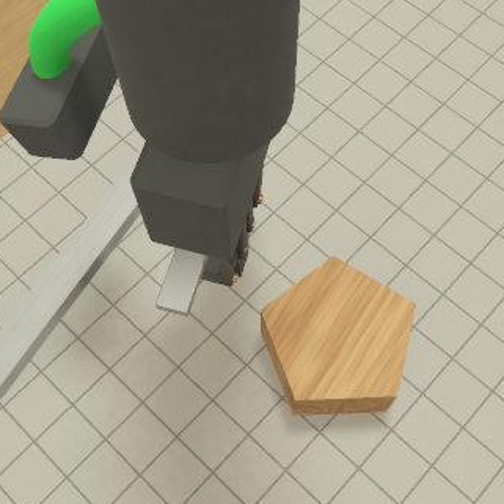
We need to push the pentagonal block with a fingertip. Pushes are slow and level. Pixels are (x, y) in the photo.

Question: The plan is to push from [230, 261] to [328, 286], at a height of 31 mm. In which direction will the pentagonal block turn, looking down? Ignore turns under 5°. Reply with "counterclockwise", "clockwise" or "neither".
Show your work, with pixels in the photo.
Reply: In the photo, it goes mostly right.
The center of mass is at [337, 342]. Projected to the push's height, it's at [339, 334].
The push's line passes above the center of mass.
Pushing right, above the center of mass, turns it clockwise.
Answer: clockwise
